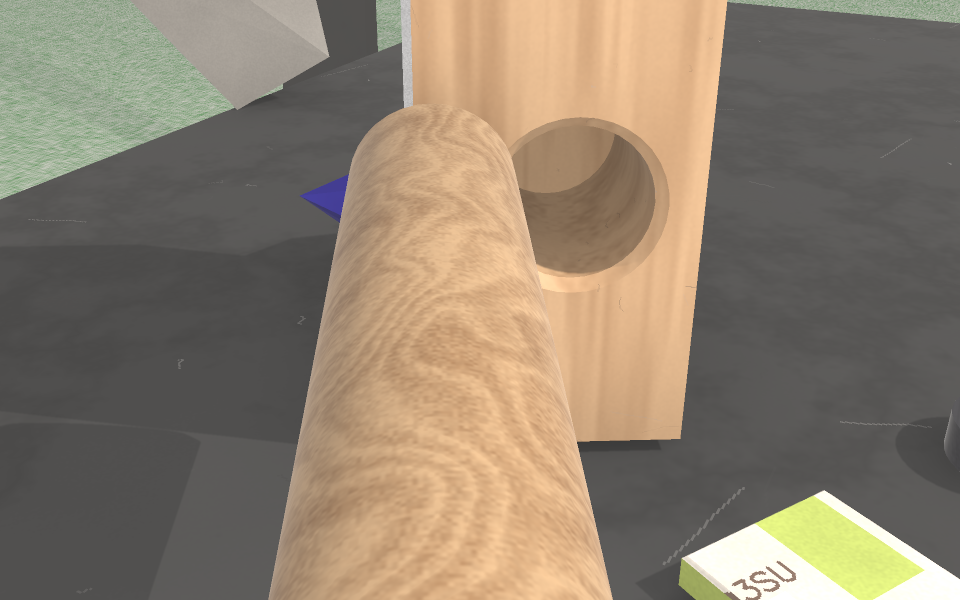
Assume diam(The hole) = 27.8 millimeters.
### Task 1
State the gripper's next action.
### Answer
Shift the grasped round peg 22.5 mm to the right and 11.2 mm away from the viewer. Then slide it straight in.
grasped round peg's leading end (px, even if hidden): (432, 180)
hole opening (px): (576, 208)
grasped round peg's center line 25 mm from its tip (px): (433, 242)
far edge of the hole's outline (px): (587, 280)
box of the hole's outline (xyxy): [494, 129, 657, 281]
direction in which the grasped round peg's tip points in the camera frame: [-0.04, -0.45, 0.89]
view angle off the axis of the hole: 23°
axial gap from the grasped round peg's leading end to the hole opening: 3.5 mm
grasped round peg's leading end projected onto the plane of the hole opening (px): (432, 173)
